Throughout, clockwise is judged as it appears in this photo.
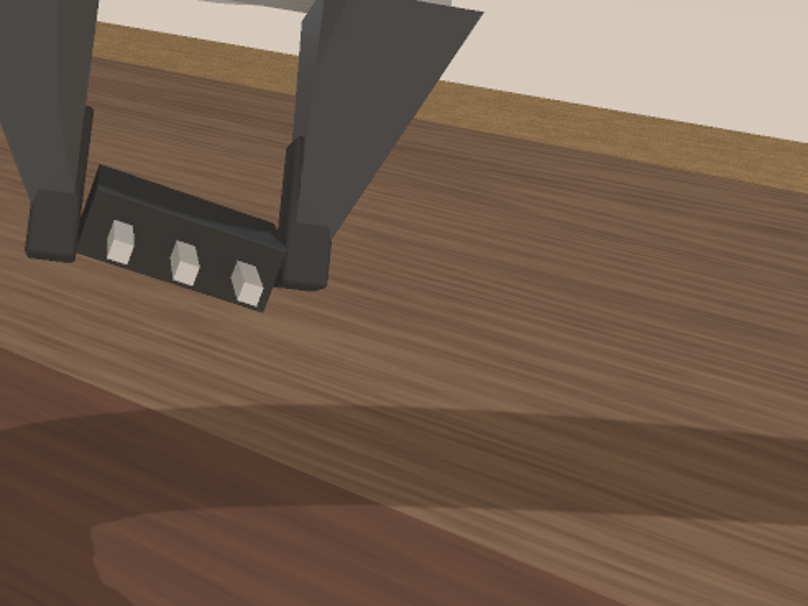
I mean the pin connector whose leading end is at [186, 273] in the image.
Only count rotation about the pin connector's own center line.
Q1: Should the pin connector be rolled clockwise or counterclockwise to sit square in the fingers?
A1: counterclockwise
